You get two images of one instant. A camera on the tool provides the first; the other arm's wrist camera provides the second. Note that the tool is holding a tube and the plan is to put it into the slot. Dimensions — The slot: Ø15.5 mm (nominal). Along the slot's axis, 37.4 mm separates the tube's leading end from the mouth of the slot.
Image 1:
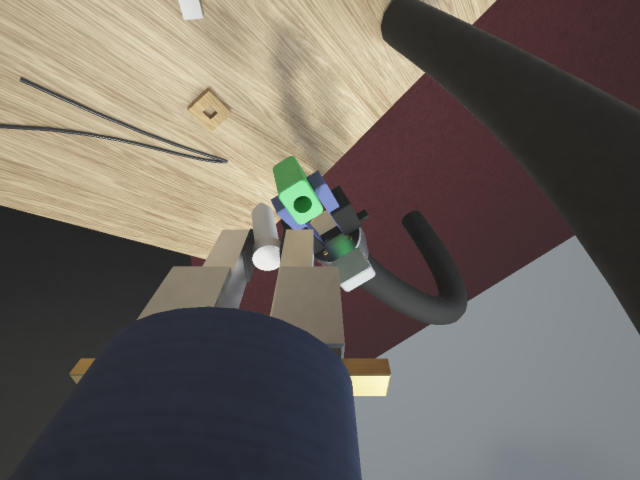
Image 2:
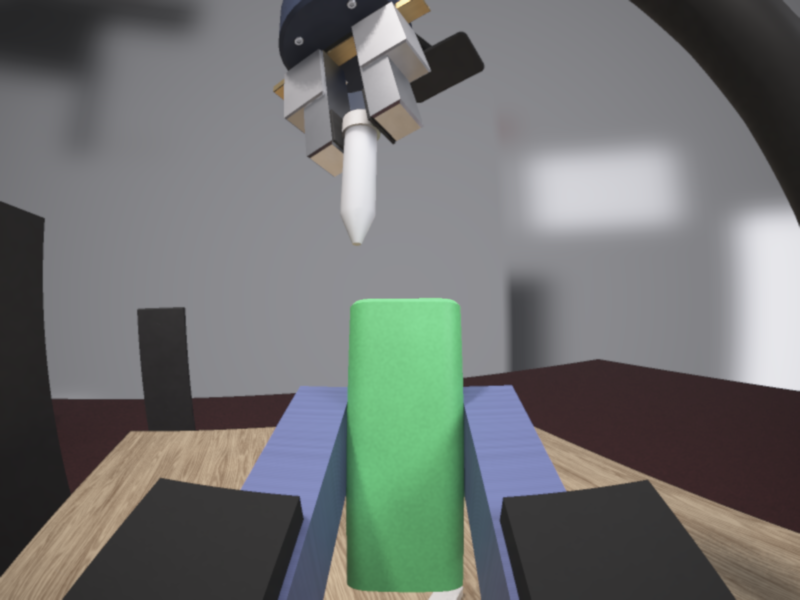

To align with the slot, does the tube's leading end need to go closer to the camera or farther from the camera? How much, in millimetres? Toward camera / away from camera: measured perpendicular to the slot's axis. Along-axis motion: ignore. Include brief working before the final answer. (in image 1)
Image 1: tip at (261, 204), slot at (302, 204)
Image 2: tip at (356, 244), slot at (406, 317)
Let g be the gap along the axis, d the offset away from image 1's camera, and s the offset to the right in image 1
s ≈ -29.1 mm
In image 1 it looks -9.2 mm out along the axis: 0.45 g + 0.88 d + 0.12 s = -9.2
In image 2 it looks 26.8 mm out along the axis: 0.96 g + 0.25 d + 0.1 s = 26.8
Solving: g = 37.7 mm, d = -25.7 mm
=> Farther, 25.7 mm

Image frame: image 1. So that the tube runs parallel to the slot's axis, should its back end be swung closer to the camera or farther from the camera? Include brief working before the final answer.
If it were straight, the tube would be seen about 25° from end-on
It's seen about 28° from end-on
Its back end leans 28 - 25 = 3° farther from the camera, so its tip points closer to the camera
=> Closer

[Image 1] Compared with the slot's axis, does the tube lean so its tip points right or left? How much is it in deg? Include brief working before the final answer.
Tip at (261, 204)
50 mm back along its center line: (267, 249)
If it were straight, that would be at (265, 246)
The difference has a component of 1.0 px right
At about 1.95 px/mm, that's 1.0 / 1.95 = 0.5 mm
Its back end leans asin(0.5 / 50) = 1° that way, so its tip points left
=> Left, 1 degree
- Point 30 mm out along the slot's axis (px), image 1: (309, 222)
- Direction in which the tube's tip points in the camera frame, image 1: [-0.22, -0.57, 0.79]
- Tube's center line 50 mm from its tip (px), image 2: (361, 134)
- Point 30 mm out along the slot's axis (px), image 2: (406, 215)
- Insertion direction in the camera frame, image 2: [0.00, 0.95, -0.31]
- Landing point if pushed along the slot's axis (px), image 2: (353, 344)
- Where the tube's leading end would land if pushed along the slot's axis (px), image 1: (259, 183)

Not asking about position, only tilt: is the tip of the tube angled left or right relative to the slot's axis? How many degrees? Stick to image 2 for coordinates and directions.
Right, 1 degree

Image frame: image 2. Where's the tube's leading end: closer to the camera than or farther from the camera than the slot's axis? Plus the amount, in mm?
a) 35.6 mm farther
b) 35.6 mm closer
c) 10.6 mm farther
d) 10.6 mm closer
a

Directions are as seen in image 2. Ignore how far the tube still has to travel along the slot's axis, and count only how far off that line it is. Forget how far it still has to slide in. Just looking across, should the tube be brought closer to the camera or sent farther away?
closer
